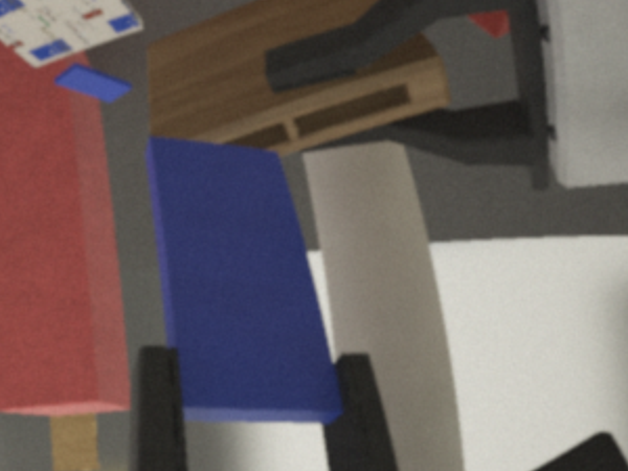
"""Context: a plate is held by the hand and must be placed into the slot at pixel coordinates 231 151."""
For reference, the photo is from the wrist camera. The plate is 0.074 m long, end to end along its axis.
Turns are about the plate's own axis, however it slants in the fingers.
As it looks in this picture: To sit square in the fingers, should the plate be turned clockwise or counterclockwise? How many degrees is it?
2 degrees counterclockwise
